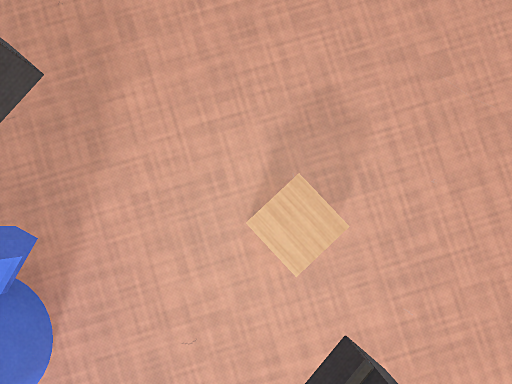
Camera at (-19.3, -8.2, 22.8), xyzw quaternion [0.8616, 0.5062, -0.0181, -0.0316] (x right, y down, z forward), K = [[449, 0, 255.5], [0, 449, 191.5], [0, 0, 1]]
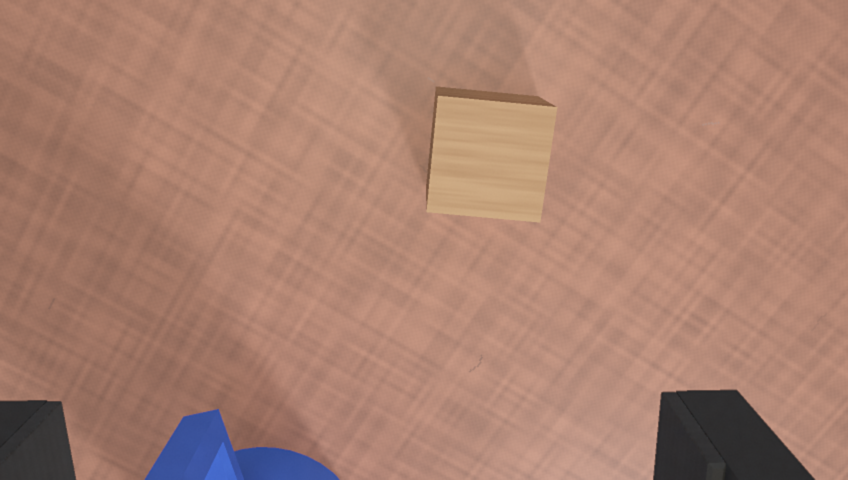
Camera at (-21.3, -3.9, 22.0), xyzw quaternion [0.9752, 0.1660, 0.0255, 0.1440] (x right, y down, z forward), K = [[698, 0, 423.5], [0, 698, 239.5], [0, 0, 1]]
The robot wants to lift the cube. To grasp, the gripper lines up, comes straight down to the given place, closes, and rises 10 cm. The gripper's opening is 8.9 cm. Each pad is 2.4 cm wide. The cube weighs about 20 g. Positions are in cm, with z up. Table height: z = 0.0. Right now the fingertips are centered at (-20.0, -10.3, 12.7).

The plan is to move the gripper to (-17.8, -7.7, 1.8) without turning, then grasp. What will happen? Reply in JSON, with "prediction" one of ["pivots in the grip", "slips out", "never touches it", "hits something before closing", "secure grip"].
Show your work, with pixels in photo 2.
Open fingertips: (344, 197) and (644, 192)
Their height above the table: 1.8 cm
Way in: clear.
The fingers overlap it by 1.4 cm from their tips.
Width at the pads: 3.2 cm
Once gripped, the pads press on it head-on.
Weight: about 20 g
Center of mass: (485, 151), 1.1 cm horizontally from the middle of where it's gripped
The pads can hold that.
Answer: {"prediction": "secure grip"}
